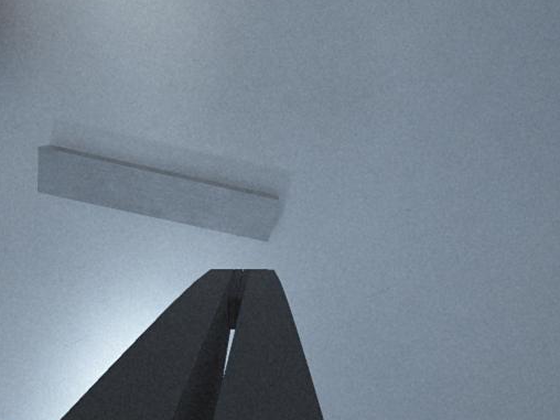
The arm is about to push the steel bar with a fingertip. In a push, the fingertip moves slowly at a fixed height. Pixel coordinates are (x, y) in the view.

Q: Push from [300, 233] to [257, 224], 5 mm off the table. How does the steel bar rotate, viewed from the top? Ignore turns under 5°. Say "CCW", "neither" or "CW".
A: neither
